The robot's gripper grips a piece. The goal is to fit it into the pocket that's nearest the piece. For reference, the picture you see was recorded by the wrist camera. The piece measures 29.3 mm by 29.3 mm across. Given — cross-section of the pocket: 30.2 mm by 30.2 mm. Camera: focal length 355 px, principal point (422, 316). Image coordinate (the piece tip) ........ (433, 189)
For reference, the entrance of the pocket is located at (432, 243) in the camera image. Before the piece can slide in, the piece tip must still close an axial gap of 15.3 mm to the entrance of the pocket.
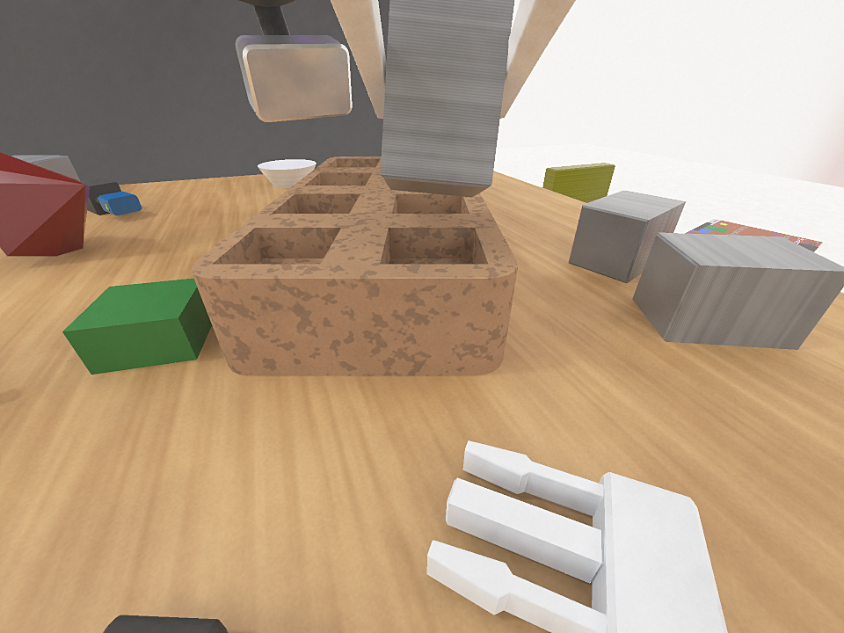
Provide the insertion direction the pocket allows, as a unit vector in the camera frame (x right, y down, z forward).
[0.00, 0.84, 0.54]

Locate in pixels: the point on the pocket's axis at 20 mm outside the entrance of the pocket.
(433, 176)

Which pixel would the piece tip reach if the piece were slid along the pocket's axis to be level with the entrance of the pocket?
(432, 237)

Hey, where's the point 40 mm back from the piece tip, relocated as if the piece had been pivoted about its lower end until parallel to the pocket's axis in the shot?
(436, 17)

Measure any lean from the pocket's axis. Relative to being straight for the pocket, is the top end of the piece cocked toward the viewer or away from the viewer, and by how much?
Away from the viewer, 19.4°

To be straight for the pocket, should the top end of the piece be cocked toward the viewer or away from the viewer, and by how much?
Toward the viewer, 19.4°

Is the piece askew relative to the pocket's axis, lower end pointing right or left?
left

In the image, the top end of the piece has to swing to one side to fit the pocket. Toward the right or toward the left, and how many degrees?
Toward the left, 4.3°

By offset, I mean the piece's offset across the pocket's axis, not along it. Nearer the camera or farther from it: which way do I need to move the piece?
Nearer the camera.

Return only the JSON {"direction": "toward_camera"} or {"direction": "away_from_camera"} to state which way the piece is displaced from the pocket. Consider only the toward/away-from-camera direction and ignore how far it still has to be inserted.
{"direction": "away_from_camera"}
